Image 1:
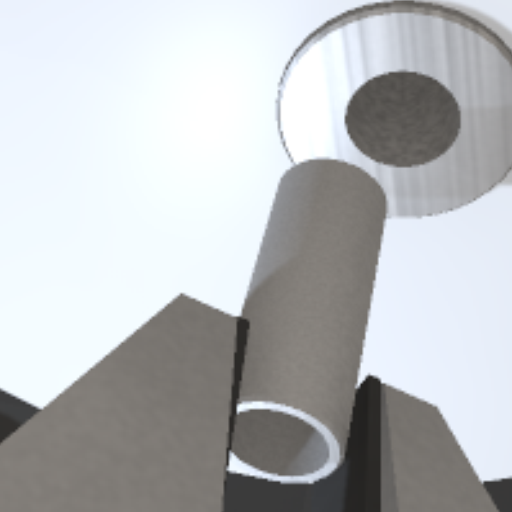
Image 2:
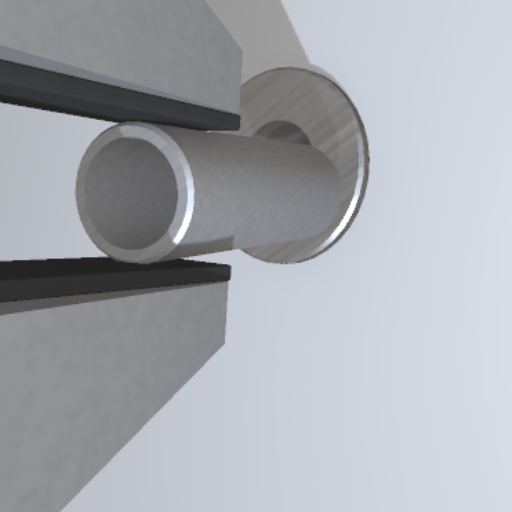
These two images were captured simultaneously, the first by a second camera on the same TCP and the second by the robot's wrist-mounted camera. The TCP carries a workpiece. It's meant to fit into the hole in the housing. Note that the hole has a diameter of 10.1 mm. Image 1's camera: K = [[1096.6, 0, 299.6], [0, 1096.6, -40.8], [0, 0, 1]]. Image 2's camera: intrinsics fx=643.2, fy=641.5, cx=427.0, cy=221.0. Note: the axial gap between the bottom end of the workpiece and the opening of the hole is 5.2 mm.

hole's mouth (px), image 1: [402, 120]
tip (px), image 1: [331, 200]
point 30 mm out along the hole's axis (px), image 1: [409, 396]
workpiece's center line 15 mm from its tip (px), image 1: [298, 346]
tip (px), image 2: [298, 191]
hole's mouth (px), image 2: [277, 165]
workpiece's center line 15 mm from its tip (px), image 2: [205, 192]
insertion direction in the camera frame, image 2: [0.43, 0.01, 0.90]
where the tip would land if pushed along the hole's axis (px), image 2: [327, 194]
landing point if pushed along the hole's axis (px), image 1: [334, 162]
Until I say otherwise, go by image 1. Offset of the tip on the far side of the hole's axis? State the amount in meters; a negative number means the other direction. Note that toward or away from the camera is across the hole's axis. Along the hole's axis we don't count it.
0.0048
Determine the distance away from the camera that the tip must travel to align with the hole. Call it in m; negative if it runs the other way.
-0.0048
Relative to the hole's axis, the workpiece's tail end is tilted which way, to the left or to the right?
left
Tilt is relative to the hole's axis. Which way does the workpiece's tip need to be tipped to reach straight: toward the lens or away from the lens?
Away from the lens, by 7°.
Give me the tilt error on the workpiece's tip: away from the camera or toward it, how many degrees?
Toward the camera, 7°
